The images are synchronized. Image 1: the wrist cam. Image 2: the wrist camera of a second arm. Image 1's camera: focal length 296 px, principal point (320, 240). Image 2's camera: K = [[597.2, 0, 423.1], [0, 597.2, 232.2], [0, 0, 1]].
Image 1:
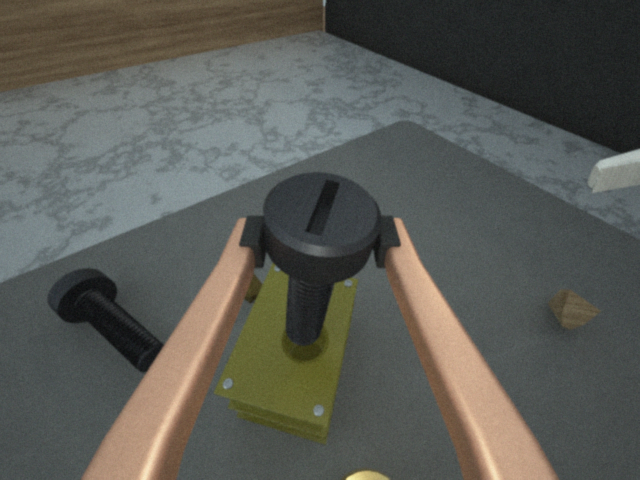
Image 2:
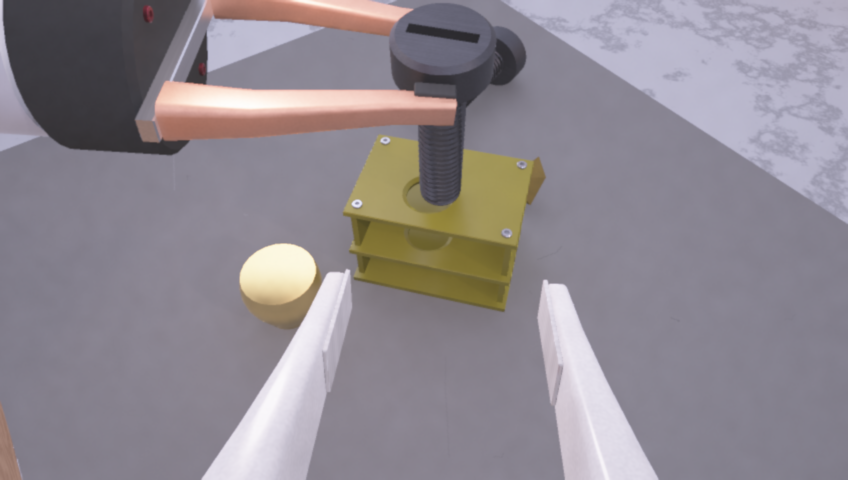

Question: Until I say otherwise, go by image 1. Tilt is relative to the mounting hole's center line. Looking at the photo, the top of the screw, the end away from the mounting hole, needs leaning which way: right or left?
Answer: left

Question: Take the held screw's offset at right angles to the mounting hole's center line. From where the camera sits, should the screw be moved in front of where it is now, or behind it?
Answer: in front

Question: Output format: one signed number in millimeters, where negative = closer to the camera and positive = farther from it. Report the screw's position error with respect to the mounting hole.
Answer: 5.7

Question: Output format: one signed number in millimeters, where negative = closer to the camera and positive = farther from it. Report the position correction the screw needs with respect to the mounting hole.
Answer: -5.7
